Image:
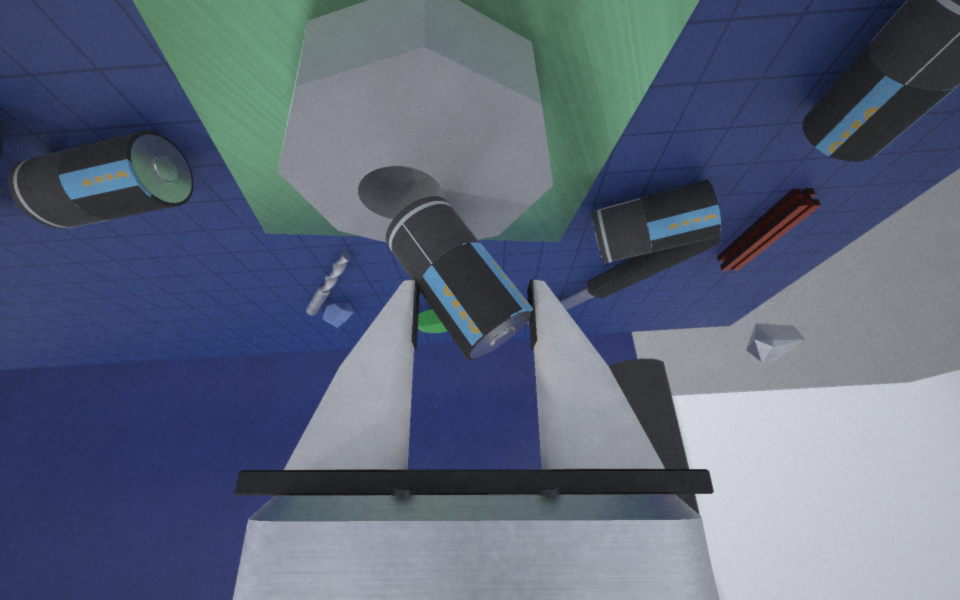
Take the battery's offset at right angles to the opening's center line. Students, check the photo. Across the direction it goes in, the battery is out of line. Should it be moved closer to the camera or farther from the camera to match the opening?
Closer
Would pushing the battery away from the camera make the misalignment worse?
Yes
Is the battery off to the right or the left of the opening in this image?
The right
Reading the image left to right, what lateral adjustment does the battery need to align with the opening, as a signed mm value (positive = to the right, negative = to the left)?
-6 mm
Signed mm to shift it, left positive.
6 mm
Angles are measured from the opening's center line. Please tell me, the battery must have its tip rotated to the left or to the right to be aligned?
To the right.
